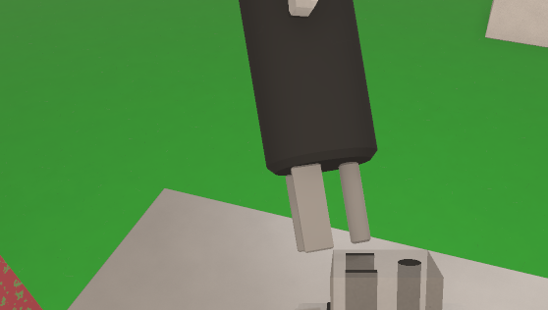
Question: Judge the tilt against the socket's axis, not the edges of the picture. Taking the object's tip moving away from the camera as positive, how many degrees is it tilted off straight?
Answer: -12.8°
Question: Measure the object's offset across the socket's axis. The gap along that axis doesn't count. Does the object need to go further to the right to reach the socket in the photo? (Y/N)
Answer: Y
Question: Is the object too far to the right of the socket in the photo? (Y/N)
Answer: N
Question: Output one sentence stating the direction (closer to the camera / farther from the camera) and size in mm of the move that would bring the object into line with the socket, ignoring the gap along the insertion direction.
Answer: Move it 3 mm closer to the camera.
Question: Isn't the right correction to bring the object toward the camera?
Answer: Yes
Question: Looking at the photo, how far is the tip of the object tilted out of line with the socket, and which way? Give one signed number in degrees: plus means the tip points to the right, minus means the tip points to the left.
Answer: 9.7°
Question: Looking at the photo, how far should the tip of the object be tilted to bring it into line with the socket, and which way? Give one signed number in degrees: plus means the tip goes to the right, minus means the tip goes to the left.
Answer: -9.7°
